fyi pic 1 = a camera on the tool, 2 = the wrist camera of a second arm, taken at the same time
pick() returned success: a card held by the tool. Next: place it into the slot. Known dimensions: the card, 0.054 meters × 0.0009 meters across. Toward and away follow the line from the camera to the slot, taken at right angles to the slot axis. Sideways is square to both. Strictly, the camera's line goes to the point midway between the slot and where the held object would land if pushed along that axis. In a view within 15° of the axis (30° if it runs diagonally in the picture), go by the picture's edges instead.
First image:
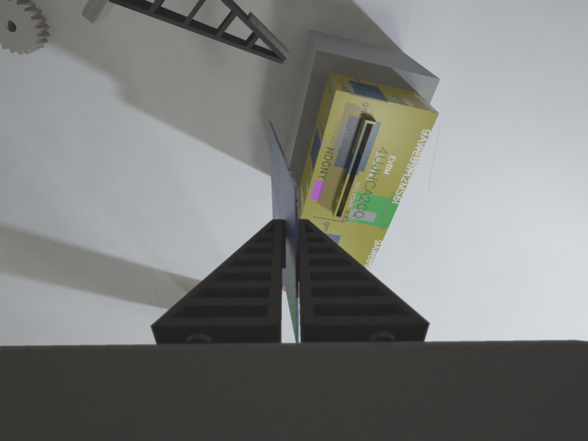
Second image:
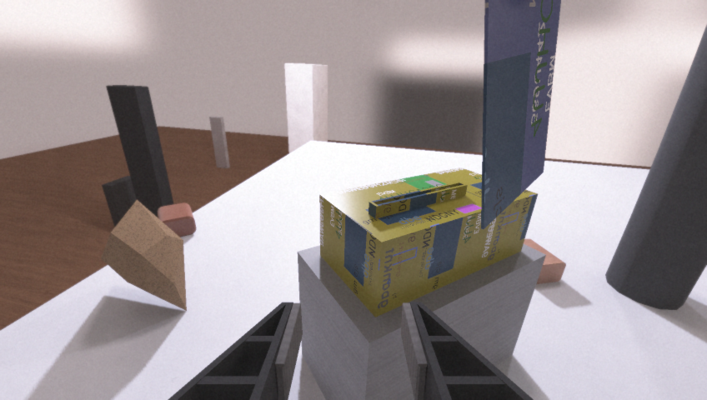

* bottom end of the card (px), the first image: (271, 176)
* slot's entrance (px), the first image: (353, 173)
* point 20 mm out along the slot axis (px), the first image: (359, 192)
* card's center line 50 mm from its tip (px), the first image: (283, 220)
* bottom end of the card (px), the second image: (516, 197)
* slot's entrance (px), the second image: (422, 192)
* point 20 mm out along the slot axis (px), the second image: (427, 152)
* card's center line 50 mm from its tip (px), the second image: (526, 44)
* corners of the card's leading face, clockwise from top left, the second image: (482, 227), (539, 173), (542, 174), (485, 228)
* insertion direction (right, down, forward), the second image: [-0.03, 0.92, 0.40]
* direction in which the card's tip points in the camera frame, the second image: [0.15, 0.90, 0.40]
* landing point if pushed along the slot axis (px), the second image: (508, 228)
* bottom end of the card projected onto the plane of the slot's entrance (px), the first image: (272, 164)
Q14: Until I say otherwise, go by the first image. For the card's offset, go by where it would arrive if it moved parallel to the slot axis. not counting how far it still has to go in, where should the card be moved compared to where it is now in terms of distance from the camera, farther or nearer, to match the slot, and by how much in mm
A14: farther, 12 mm
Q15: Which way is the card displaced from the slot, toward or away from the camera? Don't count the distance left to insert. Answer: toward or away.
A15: toward
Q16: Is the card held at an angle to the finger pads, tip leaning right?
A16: no
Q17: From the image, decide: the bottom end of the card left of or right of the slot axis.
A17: left
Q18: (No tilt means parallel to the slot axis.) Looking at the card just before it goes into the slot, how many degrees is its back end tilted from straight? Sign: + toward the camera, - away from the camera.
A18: +7°
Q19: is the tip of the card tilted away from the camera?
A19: yes
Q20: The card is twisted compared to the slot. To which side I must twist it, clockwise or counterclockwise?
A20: Clockwise
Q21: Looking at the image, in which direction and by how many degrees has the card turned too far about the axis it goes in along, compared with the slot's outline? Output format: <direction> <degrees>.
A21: counterclockwise 12
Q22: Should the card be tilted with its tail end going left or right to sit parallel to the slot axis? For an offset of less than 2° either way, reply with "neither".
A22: left
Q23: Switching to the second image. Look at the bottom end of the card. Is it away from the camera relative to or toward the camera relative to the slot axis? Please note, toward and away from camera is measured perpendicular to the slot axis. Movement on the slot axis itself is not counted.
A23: toward
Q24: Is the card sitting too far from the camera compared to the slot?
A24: No
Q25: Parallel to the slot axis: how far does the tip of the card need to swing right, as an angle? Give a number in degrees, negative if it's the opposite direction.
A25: -10
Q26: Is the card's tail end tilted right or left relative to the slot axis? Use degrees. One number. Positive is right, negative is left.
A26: -10
